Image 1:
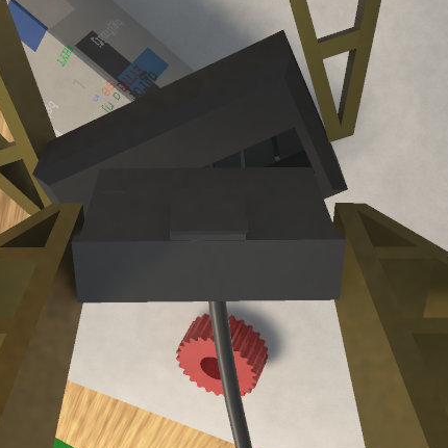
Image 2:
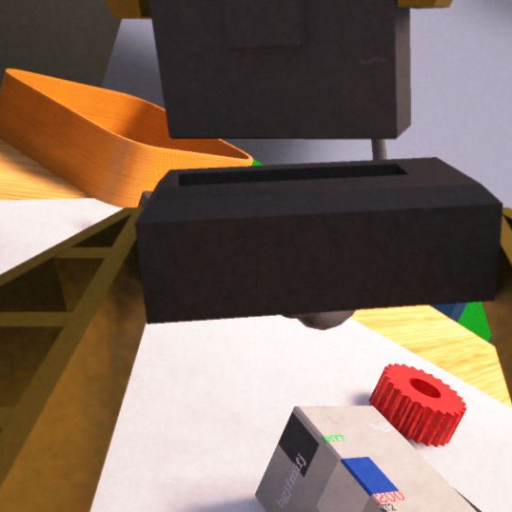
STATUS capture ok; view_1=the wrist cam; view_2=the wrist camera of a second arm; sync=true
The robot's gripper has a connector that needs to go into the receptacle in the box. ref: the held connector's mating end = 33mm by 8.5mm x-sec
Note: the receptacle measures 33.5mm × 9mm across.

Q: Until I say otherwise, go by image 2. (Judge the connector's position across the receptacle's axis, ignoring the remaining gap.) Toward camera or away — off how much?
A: 3 mm toward the camera.
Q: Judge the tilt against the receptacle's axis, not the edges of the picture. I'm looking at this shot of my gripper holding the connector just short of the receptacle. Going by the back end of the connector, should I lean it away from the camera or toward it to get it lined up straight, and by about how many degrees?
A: Away from the camera, 3°
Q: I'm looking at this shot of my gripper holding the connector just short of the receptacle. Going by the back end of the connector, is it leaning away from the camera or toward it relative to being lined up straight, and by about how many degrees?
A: Toward the camera, 3°
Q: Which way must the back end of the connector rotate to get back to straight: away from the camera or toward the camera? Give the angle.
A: Away from the camera, 3°
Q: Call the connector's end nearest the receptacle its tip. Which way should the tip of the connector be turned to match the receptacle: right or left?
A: Left
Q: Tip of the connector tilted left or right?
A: Right
